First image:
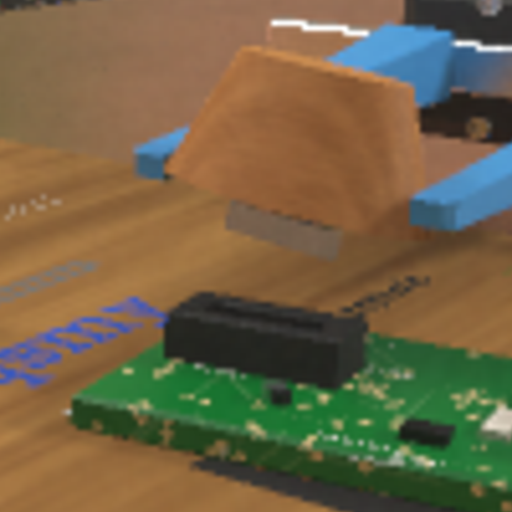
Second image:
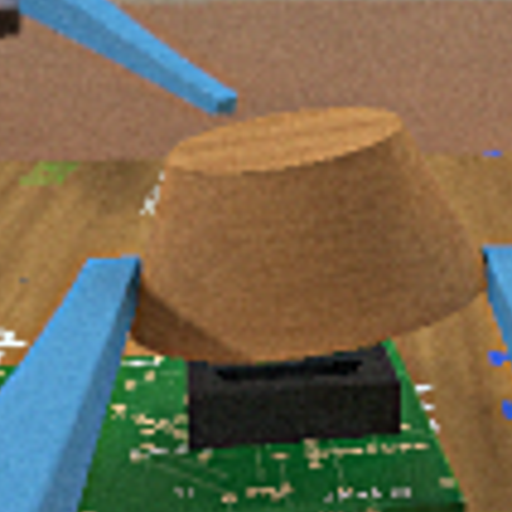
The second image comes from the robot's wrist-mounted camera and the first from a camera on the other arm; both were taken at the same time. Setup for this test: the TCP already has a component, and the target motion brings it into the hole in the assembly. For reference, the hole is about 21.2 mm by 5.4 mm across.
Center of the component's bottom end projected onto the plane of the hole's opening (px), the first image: (281, 291)
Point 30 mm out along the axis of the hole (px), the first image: (276, 127)
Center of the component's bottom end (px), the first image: (284, 244)
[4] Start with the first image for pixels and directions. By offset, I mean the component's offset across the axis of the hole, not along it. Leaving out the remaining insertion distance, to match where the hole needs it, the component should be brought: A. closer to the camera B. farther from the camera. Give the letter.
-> A
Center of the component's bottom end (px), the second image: (317, 346)
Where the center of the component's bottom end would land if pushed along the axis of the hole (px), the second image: (318, 405)
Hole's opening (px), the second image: (289, 367)
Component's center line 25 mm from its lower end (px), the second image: (289, 171)
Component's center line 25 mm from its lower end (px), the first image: (320, 92)
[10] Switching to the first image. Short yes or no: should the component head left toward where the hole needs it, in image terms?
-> Yes
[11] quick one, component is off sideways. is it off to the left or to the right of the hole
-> to the right
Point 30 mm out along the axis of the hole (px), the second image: (282, 158)
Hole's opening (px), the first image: (266, 314)
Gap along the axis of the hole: 8 mm
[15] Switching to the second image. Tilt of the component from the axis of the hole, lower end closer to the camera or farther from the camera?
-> Farther
